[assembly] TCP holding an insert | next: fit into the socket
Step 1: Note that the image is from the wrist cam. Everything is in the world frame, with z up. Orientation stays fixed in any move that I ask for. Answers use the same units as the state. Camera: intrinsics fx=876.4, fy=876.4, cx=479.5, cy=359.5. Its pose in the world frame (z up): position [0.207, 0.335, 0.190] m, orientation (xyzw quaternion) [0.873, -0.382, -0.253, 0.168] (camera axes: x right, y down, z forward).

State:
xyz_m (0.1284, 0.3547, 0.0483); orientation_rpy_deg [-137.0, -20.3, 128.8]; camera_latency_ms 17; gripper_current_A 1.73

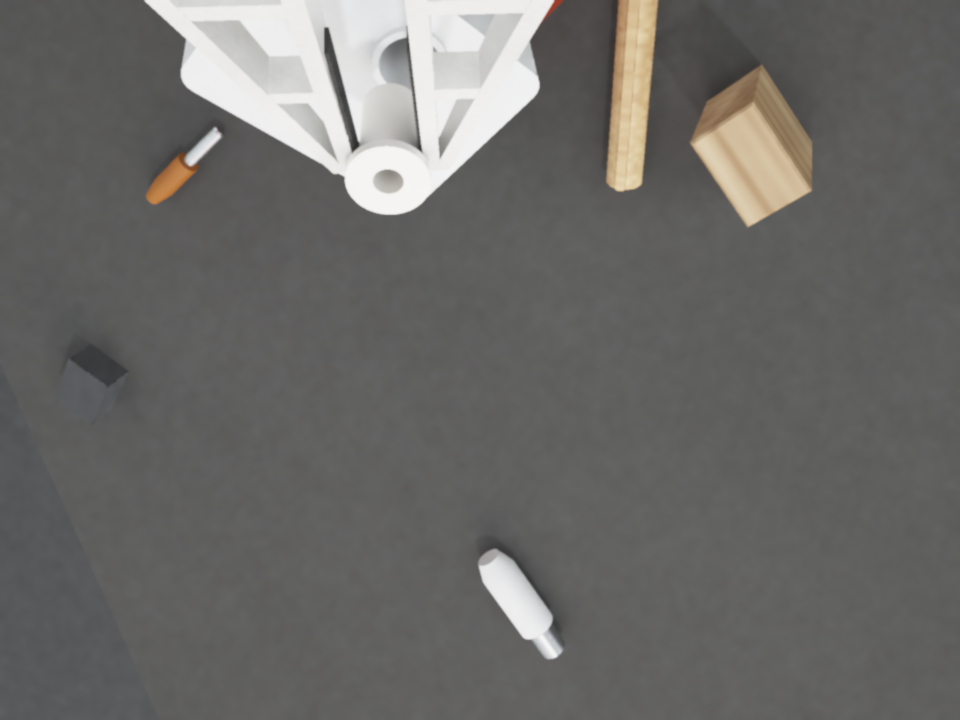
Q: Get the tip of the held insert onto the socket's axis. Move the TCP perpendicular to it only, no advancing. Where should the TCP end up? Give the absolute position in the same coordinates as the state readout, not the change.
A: (0.1322, 0.3525, 0.0472)
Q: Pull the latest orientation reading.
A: [-137.0, -20.3, 128.8]
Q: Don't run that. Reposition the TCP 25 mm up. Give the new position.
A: (0.1284, 0.3547, 0.0733)
